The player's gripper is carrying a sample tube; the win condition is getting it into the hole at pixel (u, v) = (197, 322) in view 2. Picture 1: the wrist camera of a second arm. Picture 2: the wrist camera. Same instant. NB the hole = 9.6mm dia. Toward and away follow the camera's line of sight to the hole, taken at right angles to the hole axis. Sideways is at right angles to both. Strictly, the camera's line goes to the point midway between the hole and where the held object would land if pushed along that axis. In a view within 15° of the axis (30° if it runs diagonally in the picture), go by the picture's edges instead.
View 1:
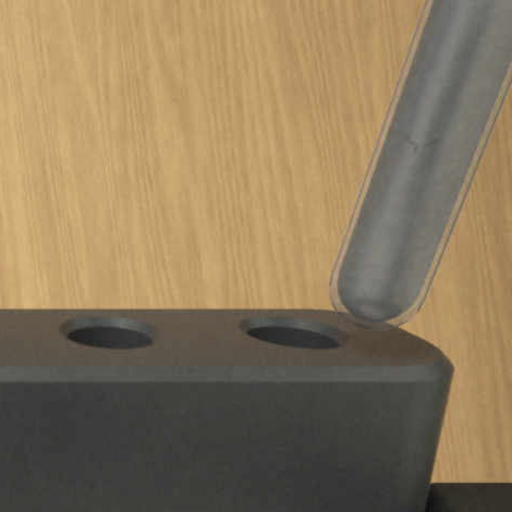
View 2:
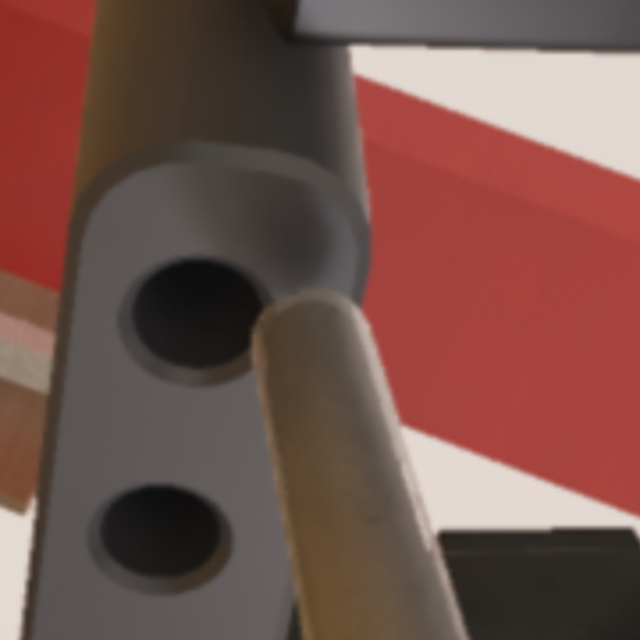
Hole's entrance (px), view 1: [292, 331]
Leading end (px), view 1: [361, 326]
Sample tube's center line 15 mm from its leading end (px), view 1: [416, 177]
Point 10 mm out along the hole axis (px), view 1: [304, 244]
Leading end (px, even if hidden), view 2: [305, 323]
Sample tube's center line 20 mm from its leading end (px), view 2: [339, 460]
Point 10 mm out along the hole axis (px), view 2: [195, 403]
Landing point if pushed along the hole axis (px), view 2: [304, 300]
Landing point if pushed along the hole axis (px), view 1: [357, 354]
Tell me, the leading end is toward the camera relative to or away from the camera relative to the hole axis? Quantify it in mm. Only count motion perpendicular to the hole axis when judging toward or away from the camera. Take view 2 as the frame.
1.7 mm toward
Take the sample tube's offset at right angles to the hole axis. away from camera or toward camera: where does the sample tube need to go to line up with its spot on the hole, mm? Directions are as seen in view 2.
away from camera, 1.7 mm
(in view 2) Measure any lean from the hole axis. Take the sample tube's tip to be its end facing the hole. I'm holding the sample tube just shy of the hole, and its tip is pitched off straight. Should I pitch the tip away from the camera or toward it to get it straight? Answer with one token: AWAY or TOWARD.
TOWARD
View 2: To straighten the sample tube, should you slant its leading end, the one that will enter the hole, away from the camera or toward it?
toward
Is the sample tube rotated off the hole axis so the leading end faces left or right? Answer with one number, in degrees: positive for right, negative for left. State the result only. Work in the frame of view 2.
-4.1
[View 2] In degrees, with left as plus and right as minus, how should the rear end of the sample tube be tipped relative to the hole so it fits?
+4.1°
